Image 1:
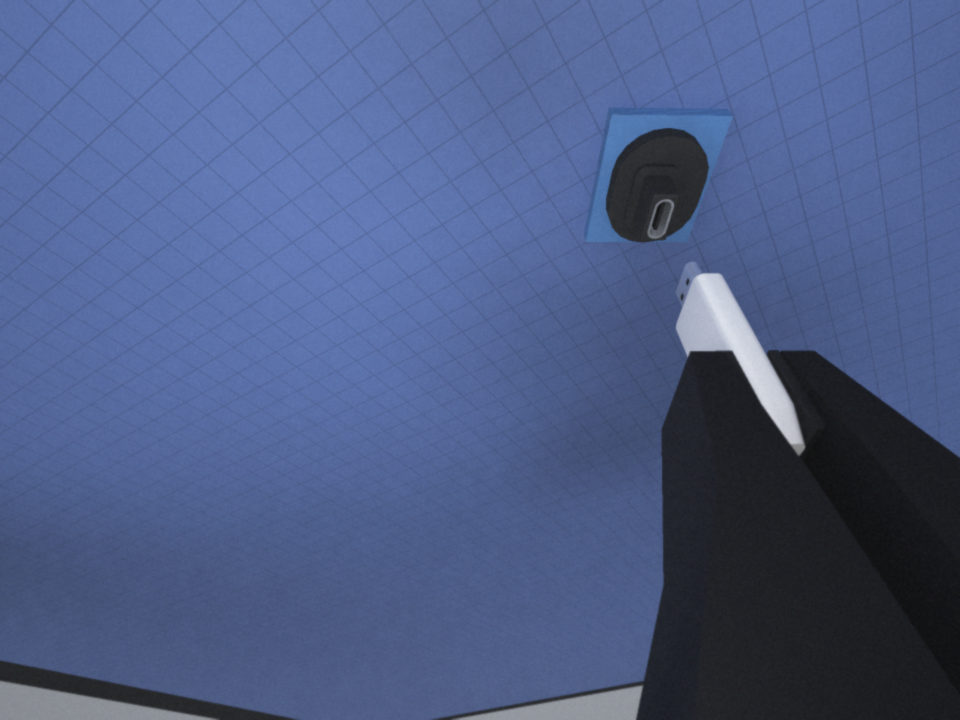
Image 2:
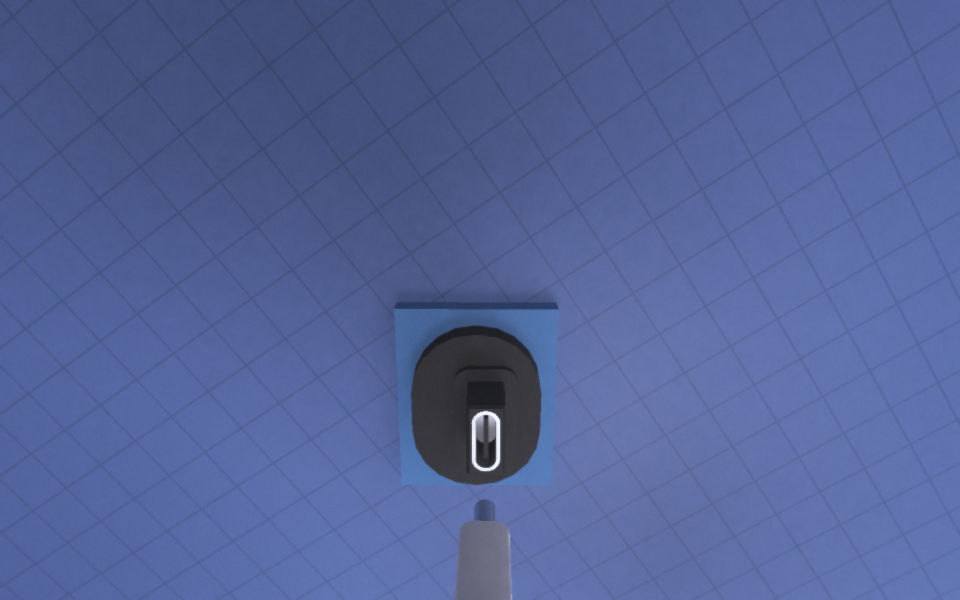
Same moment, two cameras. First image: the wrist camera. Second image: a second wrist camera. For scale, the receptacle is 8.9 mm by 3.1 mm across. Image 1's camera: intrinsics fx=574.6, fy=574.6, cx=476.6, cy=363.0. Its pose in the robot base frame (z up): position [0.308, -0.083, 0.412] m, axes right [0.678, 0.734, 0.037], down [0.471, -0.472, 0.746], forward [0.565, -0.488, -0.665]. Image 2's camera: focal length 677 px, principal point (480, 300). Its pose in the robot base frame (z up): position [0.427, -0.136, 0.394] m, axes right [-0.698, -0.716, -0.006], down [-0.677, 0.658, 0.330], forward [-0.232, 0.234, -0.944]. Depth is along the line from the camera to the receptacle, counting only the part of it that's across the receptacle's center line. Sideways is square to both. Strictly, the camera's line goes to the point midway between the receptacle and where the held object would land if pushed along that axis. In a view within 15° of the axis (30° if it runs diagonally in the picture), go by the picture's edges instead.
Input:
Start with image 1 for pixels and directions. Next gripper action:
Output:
It's lined up and straight, so guide it straight in.
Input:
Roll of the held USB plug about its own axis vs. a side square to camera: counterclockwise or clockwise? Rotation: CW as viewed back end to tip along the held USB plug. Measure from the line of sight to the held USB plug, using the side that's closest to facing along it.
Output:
clockwise
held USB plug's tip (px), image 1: (686, 278)
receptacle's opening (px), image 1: (660, 219)
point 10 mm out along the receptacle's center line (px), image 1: (672, 247)
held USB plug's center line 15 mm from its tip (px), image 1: (711, 332)
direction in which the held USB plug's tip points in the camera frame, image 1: [-0.05, -0.73, 0.69]
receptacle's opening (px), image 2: (485, 441)
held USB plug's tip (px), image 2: (485, 527)
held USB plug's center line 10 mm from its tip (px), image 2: (483, 591)
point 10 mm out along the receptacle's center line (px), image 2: (486, 481)
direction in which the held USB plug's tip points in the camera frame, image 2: [0.02, -0.36, 0.93]
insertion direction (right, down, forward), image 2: [0.01, -0.33, 0.94]
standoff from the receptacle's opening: 19 mm
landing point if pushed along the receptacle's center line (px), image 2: (484, 440)
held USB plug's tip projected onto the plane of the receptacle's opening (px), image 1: (660, 219)
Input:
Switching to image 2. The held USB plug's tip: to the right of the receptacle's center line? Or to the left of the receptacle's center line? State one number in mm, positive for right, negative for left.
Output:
0
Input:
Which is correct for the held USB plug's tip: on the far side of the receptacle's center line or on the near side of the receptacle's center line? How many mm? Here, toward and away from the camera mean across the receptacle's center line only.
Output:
0 mm
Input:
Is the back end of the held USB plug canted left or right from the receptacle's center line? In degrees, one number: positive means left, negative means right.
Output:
+1
